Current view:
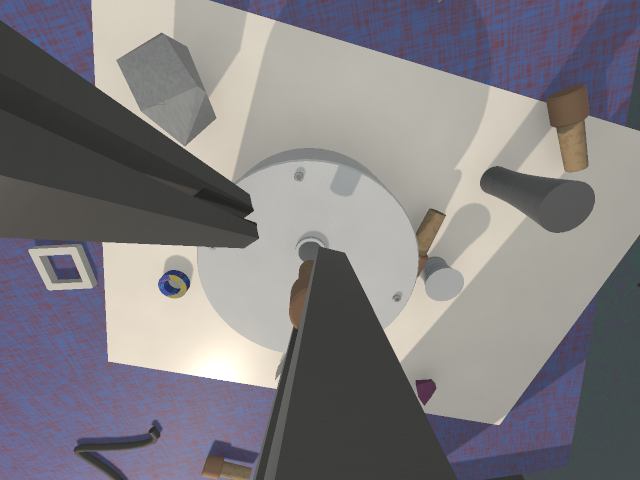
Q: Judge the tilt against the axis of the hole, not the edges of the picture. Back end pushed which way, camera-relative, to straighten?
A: Away from the camera.
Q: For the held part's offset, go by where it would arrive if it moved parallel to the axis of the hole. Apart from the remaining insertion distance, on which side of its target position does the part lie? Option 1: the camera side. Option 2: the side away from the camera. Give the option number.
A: 2
